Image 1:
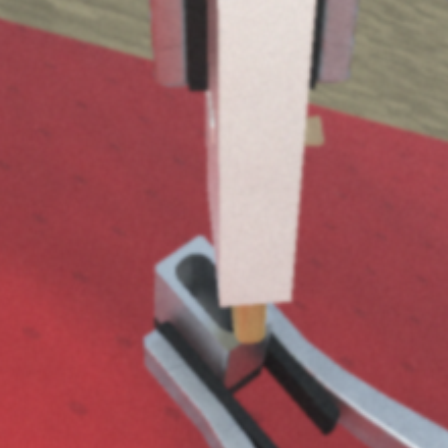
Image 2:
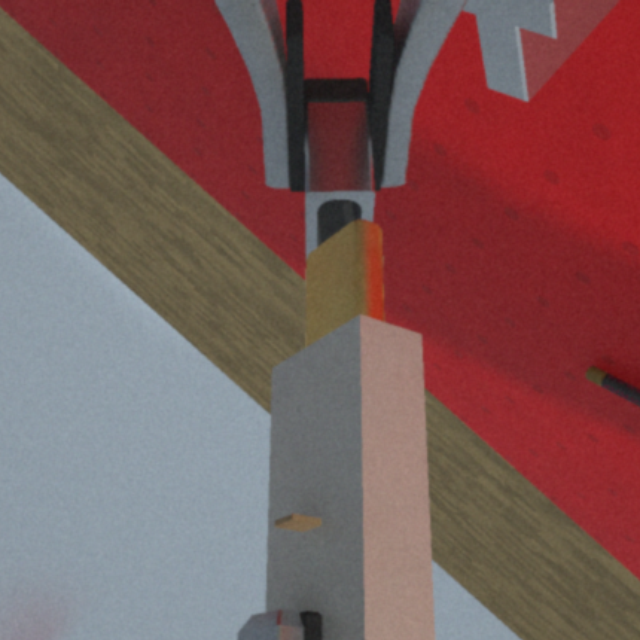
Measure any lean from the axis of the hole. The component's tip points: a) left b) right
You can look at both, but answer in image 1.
b
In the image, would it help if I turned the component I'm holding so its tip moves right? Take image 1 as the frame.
No
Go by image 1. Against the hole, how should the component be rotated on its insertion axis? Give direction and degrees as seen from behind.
Anticlockwise 34°
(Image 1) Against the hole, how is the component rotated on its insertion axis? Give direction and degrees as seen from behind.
Clockwise 34°
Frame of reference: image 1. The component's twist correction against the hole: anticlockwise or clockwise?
The twist correction is anticlockwise.
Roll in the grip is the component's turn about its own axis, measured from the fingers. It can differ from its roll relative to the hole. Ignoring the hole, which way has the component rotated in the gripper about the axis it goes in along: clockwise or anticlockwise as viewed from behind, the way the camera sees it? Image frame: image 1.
anticlockwise
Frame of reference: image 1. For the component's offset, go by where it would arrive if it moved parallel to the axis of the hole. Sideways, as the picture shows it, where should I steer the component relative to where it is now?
Further left
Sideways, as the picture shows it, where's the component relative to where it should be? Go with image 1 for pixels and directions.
Too far right
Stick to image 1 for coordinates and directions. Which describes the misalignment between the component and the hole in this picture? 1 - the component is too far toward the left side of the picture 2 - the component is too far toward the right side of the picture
2
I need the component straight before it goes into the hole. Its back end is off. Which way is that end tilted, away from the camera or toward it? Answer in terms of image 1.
Away from the camera.
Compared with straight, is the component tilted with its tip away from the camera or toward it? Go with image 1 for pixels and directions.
It's tilted with its tip toward the camera.
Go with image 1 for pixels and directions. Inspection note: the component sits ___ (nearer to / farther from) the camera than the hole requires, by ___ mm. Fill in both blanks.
Nearer to, 5.3 mm
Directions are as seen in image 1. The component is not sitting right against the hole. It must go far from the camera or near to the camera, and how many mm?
Far from the camera, by 5.3 mm.
